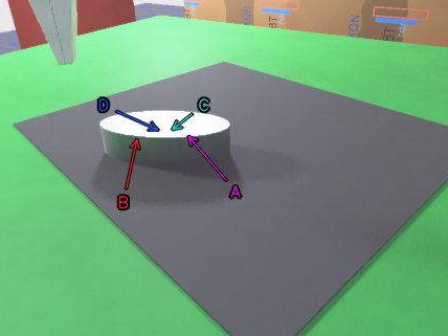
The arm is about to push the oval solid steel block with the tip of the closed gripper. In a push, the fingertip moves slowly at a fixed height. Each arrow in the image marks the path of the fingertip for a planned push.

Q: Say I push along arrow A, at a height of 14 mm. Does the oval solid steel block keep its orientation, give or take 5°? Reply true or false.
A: false
